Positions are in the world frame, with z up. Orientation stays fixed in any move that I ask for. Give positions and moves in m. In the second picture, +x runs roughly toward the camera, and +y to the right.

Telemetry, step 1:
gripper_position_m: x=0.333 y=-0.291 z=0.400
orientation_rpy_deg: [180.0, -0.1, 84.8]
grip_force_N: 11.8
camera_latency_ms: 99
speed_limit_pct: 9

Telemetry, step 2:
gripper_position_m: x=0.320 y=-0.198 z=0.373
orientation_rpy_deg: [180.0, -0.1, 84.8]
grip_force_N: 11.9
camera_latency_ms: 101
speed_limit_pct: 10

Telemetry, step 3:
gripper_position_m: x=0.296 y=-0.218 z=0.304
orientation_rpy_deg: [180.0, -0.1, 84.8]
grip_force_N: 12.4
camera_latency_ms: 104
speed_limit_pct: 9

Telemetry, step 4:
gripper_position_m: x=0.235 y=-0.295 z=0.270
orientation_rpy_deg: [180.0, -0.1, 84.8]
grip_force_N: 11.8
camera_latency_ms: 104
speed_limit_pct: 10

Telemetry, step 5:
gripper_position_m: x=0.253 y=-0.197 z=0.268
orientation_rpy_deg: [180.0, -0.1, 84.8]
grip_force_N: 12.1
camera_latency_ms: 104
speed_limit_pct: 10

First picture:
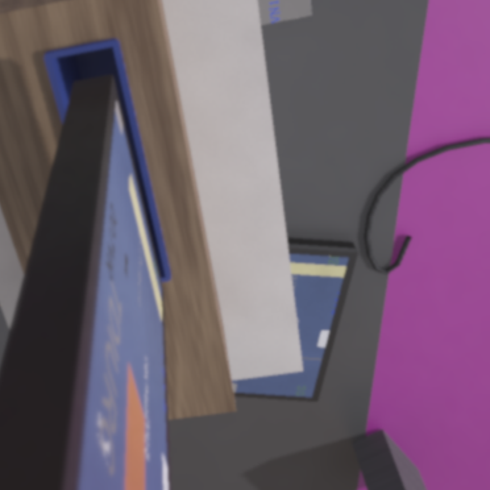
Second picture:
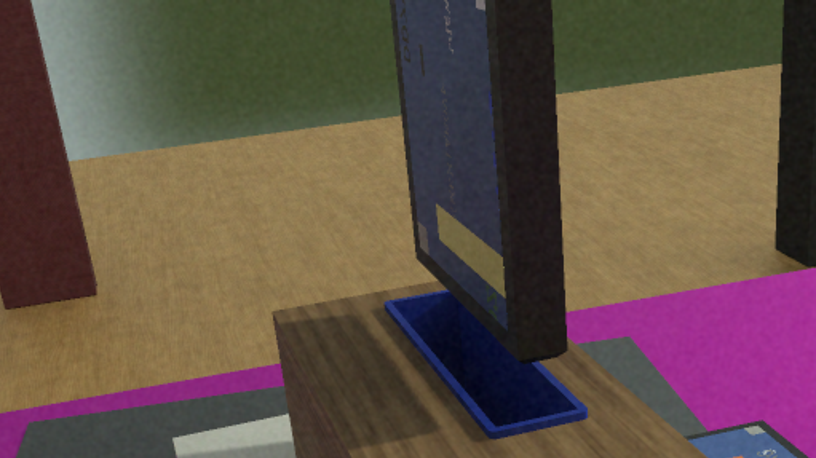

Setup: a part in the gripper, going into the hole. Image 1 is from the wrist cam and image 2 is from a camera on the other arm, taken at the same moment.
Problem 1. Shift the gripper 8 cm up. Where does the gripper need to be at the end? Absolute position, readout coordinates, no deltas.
x=0.253 y=-0.197 z=0.348
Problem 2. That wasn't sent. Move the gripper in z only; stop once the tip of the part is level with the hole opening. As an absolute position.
x=0.253 y=-0.197 z=0.260
